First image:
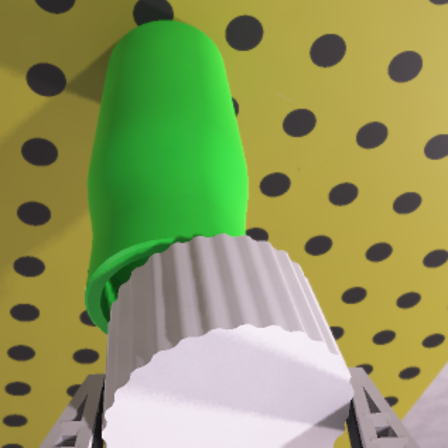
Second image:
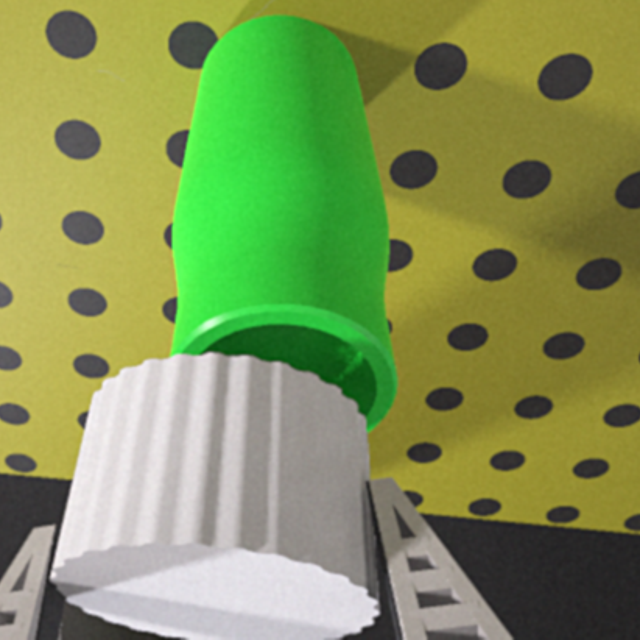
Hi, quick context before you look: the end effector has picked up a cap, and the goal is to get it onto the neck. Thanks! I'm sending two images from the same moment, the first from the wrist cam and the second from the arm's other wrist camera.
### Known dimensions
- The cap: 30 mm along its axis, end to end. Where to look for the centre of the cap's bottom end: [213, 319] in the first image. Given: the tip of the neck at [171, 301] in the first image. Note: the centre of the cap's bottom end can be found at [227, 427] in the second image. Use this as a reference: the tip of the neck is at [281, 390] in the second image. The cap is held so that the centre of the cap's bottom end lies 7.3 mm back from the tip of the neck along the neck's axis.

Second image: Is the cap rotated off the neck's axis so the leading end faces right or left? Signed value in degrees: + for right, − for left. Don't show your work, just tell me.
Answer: 1
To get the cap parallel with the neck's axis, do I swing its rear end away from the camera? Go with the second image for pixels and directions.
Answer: no
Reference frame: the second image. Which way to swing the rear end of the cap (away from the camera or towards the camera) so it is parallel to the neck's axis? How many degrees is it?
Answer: towards, 10°
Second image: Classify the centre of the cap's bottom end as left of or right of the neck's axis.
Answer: left
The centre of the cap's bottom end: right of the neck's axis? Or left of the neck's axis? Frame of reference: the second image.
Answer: left
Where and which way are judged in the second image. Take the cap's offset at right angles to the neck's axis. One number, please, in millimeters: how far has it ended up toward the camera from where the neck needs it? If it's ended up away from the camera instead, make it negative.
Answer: -2.6 mm
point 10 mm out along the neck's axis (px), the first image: [172, 333]
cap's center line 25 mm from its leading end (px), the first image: [228, 402]
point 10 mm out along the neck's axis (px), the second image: [281, 434]
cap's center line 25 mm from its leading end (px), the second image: [215, 569]
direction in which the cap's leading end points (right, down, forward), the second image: [0.08, -0.69, 0.72]
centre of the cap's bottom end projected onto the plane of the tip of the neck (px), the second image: [229, 397]
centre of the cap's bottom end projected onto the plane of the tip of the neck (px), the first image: [211, 296]
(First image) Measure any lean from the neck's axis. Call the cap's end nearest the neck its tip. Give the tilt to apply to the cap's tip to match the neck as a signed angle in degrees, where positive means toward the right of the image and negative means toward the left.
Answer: +3°
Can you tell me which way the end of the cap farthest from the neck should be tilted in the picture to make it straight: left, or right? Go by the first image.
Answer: Left
